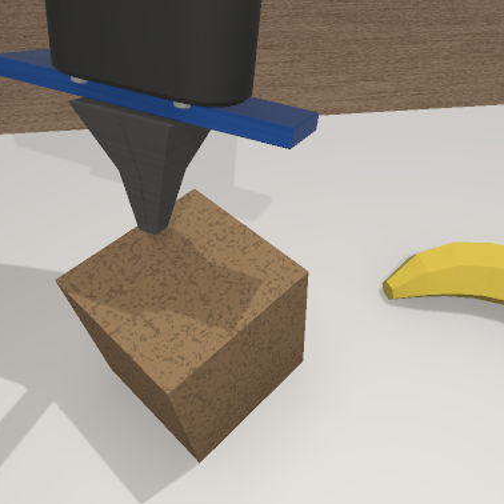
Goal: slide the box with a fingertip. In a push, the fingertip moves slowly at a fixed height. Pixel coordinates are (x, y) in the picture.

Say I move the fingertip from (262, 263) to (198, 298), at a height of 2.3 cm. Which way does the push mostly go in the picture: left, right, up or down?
left

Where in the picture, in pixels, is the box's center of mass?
(197, 326)

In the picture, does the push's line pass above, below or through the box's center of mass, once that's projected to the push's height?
Above it

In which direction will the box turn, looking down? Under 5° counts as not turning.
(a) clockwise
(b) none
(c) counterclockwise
c
